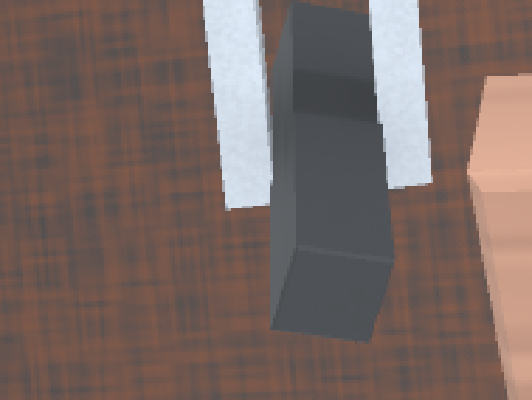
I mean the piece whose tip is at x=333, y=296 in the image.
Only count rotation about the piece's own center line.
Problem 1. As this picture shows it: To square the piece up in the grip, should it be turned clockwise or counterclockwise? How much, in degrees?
counterclockwise, 19 degrees
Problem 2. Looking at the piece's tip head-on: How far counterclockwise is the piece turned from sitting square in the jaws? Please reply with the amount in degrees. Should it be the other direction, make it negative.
-19
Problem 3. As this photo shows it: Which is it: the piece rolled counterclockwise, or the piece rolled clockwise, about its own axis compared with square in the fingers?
clockwise
